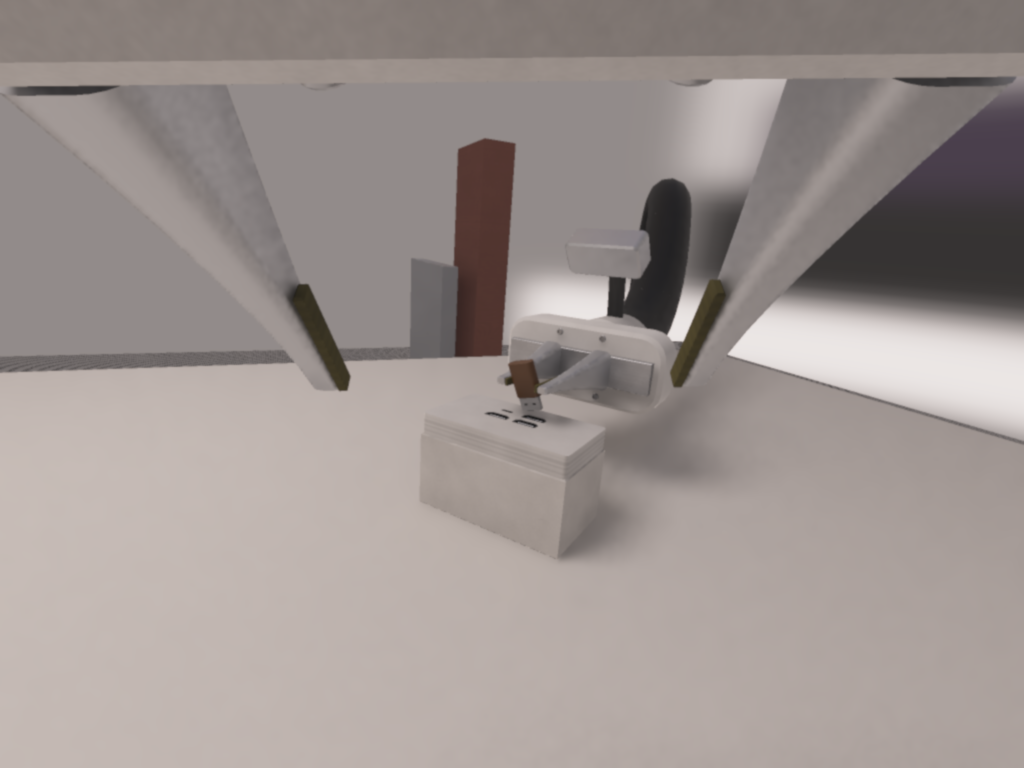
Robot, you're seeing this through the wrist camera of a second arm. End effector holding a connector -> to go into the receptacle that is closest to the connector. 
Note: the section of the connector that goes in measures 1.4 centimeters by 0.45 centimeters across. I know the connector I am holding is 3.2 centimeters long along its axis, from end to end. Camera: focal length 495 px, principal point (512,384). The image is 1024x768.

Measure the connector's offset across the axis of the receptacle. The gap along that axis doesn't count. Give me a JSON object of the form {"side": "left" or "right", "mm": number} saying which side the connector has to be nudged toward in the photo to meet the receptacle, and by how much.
{"side": "right", "mm": 1.2}

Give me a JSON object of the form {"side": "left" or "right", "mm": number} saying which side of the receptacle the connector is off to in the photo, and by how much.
{"side": "left", "mm": 1.2}

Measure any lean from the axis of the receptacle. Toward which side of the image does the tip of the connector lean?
Right

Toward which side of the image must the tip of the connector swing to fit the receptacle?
Left
